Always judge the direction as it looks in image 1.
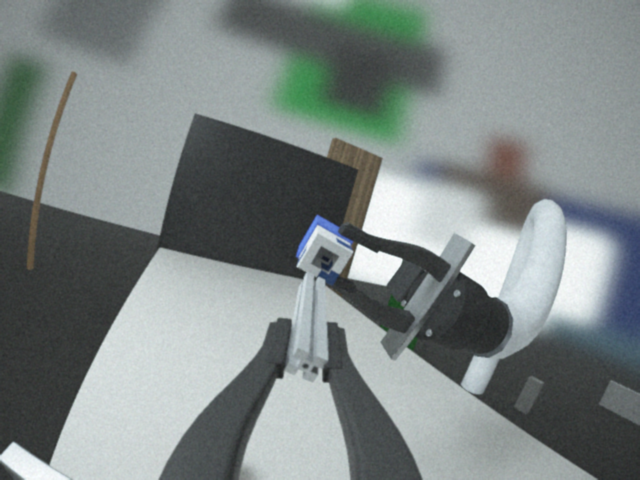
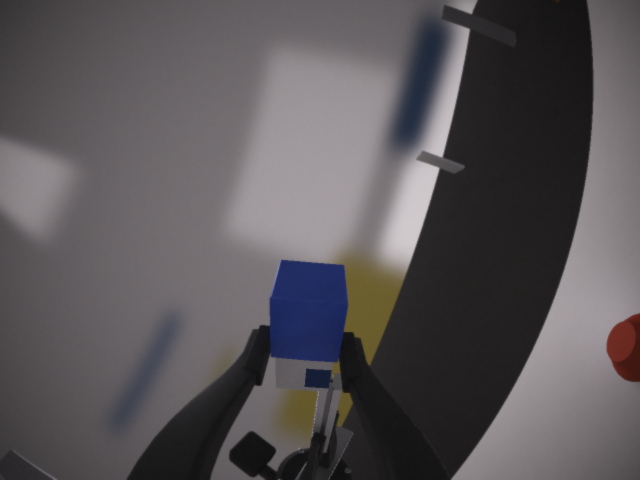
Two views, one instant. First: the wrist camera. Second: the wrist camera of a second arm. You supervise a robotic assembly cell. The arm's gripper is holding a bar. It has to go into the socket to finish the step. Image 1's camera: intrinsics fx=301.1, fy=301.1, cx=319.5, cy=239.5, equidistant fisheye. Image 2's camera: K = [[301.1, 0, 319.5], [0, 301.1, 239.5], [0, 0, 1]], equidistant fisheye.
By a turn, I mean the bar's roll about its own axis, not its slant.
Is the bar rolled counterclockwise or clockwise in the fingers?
Clockwise
